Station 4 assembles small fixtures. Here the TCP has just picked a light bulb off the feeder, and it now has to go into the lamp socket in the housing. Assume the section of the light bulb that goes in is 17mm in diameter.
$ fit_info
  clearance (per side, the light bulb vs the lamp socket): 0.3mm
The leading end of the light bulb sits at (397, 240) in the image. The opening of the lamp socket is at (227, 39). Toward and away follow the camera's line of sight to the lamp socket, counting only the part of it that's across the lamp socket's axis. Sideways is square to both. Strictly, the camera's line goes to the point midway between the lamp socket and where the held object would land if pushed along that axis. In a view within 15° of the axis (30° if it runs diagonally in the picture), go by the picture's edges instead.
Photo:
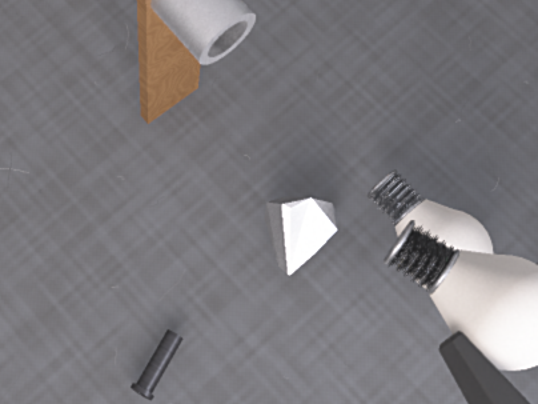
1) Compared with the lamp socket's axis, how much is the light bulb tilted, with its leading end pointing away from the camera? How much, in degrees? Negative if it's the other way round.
-7
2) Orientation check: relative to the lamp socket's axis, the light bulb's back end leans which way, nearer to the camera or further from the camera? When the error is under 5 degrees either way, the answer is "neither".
further
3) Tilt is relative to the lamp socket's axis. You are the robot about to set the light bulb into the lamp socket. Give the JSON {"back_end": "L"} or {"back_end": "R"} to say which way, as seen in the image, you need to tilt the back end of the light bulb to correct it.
{"back_end": "L"}
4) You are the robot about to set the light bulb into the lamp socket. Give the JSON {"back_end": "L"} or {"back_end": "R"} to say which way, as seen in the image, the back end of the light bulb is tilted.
{"back_end": "R"}
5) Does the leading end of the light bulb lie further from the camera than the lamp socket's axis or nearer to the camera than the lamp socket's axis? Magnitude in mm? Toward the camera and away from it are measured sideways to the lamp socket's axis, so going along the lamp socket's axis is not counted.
1.3 mm nearer
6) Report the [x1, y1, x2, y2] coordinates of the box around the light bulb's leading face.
[383, 220, 411, 260]
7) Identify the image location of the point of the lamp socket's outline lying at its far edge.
(232, 45)
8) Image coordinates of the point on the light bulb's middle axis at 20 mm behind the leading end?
(454, 278)
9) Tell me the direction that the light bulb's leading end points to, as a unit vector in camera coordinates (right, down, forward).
[-0.80, -0.54, 0.24]
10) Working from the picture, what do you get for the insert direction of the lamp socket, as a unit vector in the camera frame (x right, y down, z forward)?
[-0.60, -0.73, 0.33]
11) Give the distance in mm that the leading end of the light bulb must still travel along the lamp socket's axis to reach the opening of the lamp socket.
86.5 mm
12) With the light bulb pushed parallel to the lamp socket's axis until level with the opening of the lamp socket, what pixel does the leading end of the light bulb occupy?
(220, 44)
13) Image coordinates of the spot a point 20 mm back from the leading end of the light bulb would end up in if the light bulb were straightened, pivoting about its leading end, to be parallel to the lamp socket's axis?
(442, 291)
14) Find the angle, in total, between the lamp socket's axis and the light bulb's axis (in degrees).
16
